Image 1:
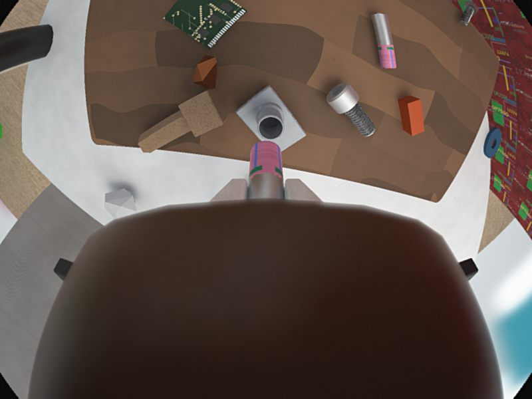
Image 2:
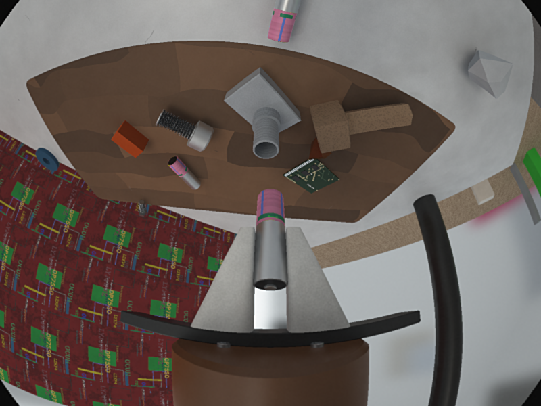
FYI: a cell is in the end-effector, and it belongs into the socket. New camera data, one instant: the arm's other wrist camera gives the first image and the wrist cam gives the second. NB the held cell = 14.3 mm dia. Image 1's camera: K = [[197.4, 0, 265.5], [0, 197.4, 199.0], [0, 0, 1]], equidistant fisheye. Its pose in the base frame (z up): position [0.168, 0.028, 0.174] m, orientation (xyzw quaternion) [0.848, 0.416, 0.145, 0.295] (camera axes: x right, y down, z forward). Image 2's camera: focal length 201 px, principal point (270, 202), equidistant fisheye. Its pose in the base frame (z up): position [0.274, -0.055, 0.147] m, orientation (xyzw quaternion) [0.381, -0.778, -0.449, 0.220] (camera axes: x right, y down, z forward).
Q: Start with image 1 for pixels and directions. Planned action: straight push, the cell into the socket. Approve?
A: Not yet. Tilt the cell's back end 13° nearer to the camera, pivoting on its tip. Move the cell 3 mm to the right. Then slide it straight in.
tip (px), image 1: (265, 152)
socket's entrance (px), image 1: (270, 128)
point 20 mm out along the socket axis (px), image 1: (271, 139)
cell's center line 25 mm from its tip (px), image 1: (265, 192)
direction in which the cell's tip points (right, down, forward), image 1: [0.00, -0.79, 0.62]
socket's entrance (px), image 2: (265, 150)
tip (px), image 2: (270, 198)
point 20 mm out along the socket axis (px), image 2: (265, 173)
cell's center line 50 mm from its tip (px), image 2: (270, 285)
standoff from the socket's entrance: 37 mm
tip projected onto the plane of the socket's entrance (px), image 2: (270, 150)
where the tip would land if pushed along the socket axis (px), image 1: (265, 128)

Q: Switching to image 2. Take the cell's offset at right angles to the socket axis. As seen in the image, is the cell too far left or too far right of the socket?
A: Too far right

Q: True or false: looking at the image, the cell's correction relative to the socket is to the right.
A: False
